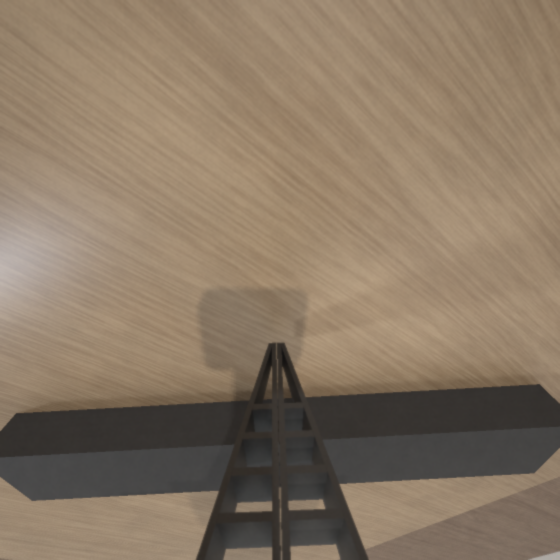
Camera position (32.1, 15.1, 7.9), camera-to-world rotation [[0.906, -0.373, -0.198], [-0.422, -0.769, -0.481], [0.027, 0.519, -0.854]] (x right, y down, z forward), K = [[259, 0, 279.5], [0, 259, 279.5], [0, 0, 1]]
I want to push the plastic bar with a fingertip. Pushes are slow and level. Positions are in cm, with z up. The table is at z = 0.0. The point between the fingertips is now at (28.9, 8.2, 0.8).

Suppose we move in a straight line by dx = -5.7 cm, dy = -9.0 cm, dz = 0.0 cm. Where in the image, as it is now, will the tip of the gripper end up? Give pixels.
(254, 478)

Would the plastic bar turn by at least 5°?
Yes
